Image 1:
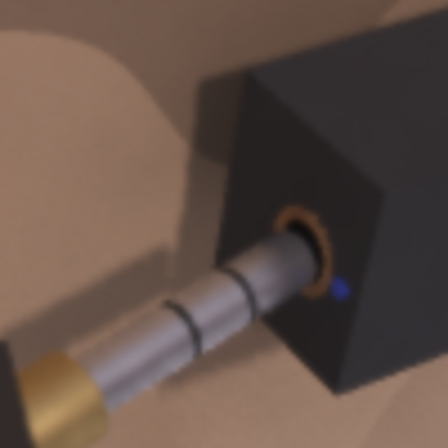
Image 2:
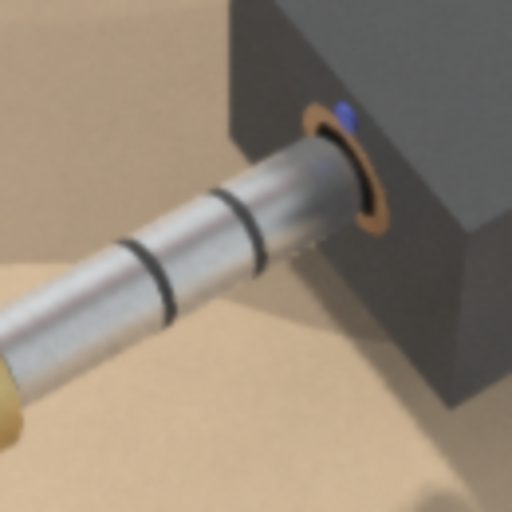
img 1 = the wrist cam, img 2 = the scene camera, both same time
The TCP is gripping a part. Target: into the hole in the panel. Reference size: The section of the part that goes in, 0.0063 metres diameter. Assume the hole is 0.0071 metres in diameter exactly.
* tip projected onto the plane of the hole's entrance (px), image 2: (347, 169)
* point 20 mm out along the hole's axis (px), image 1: (136, 310)
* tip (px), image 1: (298, 254)
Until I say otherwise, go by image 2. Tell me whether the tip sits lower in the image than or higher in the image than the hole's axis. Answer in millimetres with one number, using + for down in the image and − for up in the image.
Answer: 0.0
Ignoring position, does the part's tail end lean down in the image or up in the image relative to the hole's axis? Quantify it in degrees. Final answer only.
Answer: up, 0.6°
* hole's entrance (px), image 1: (303, 251)
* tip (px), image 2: (339, 173)
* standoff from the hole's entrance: 0.6 mm
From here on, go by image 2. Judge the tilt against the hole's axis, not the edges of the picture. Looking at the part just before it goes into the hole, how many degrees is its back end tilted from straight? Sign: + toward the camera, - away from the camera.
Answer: +11.5°
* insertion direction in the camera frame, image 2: [0.82, -0.47, 0.33]
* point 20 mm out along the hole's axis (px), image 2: (91, 316)
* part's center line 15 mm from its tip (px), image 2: (163, 272)
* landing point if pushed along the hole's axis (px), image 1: (303, 253)
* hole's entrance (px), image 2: (346, 169)
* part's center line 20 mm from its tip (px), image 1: (153, 346)
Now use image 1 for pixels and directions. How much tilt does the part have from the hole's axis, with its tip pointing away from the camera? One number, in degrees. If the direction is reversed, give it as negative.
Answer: 3.8
